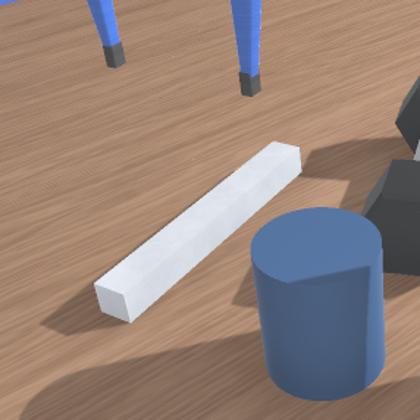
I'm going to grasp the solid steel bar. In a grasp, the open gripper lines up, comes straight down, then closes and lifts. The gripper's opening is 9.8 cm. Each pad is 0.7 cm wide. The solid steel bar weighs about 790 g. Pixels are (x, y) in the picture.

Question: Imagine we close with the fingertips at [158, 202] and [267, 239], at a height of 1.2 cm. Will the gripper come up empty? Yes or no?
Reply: No
